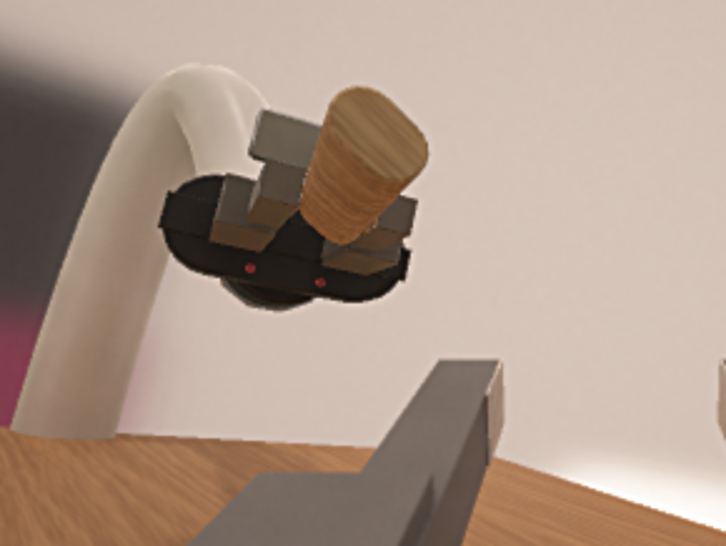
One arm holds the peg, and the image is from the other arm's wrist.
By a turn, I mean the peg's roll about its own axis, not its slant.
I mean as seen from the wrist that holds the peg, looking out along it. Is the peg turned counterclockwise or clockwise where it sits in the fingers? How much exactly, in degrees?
31° counterclockwise
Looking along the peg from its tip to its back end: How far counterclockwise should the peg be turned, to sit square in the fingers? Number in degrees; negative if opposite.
+31
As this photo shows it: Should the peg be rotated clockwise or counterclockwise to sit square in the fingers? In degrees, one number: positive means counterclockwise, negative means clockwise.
+31
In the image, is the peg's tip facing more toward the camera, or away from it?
Toward
